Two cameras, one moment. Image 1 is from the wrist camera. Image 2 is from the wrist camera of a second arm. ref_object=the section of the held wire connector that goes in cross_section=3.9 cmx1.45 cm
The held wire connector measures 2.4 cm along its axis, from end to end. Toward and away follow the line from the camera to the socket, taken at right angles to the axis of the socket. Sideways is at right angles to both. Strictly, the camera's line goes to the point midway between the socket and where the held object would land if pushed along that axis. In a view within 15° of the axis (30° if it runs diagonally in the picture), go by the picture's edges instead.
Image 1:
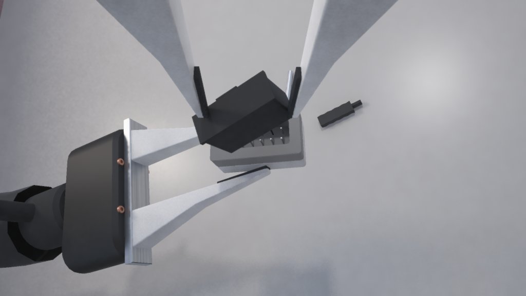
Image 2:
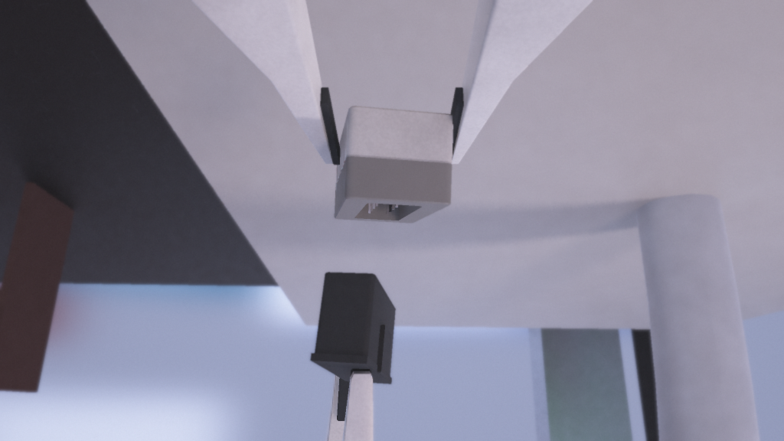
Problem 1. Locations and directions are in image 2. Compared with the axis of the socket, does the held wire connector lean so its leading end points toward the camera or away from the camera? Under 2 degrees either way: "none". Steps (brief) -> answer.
If it were straight, the held wire connector would be seen about 91° from end-on
It's seen about 75° from end-on
Its rear end leans 91 - 75 = 16° toward the camera, so its leading end points away from the camera
So: Away
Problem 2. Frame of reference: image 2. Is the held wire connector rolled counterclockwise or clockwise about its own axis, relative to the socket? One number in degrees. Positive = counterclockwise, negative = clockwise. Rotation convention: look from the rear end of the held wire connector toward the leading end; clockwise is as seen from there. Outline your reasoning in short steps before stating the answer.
Across its leading end, its midline runs from (340, 291) to (386, 292)
Matched to the socket, that would run from (340, 289) to (386, 294)
So it's rolled about 19° counterclockwise
So: 19
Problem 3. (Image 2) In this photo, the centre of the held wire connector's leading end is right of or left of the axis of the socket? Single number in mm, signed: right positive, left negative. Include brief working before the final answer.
Leading end at (363, 292), socket at (384, 212)
Gap along the axis ≈ 23.9 mm
Pushed straight in, it lands at (367, 214)
Its miss has a component of 17.7 px left
Scale that way ≈ 3.28 px/mm
Offset = 17.7 / 3.28 = 5.4 mm
So: -5.4
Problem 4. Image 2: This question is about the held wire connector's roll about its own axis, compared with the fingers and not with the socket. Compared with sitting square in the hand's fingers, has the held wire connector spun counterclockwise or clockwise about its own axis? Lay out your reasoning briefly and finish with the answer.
Across its leading end, its midline runs from (340, 291) to (386, 292)
Square in the fingers, that would run from (340, 288) to (386, 295)
So it's rolled about 21° counterclockwise
So: Counterclockwise
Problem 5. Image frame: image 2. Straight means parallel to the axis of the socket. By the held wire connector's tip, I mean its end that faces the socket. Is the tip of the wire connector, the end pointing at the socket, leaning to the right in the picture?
Yes
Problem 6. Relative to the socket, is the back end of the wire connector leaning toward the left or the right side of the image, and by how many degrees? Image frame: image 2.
Toward the left side, 3 degrees
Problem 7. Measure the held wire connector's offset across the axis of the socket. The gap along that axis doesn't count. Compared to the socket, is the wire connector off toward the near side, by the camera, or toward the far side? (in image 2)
Toward the far side, 6.3 mm.
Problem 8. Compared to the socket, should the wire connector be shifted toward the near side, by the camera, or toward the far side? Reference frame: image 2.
Toward the near side, 6.3 mm.
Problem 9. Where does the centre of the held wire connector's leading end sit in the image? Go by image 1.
(257, 123)
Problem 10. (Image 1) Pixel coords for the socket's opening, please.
(254, 134)
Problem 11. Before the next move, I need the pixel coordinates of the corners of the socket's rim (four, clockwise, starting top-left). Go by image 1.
(221, 125), (288, 118), (289, 143), (220, 149)
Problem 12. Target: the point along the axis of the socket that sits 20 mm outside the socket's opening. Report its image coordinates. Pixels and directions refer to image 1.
(245, 119)
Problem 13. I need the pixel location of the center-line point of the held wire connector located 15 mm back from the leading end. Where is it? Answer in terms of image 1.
(241, 114)
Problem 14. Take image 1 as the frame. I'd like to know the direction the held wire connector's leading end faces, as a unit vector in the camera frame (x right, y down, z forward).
[0.46, 0.22, 0.86]
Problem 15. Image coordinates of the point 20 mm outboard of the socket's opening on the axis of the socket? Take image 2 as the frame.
(382, 280)
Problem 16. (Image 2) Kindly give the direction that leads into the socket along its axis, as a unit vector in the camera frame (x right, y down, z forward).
[0.04, -0.99, 0.11]
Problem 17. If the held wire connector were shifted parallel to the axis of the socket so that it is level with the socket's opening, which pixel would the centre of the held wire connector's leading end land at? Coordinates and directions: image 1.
(266, 140)
